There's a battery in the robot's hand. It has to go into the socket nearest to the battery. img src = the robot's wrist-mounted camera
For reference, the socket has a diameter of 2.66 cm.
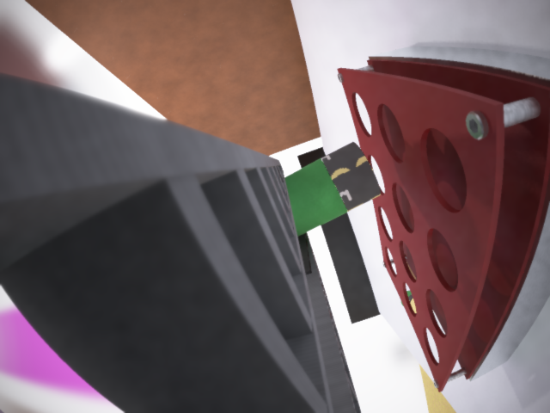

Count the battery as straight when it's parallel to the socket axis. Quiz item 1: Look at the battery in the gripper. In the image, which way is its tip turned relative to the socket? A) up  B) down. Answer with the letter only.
A
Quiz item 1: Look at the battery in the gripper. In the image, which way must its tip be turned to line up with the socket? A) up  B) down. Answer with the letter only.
B
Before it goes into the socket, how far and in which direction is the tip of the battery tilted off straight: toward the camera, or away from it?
3° toward the camera
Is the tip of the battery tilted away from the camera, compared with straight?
No
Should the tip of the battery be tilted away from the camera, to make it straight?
Yes
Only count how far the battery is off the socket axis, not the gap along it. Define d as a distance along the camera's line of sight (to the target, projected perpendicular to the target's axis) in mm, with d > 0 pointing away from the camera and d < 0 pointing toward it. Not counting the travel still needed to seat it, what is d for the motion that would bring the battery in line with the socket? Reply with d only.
-4.3
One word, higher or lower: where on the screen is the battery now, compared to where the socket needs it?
lower
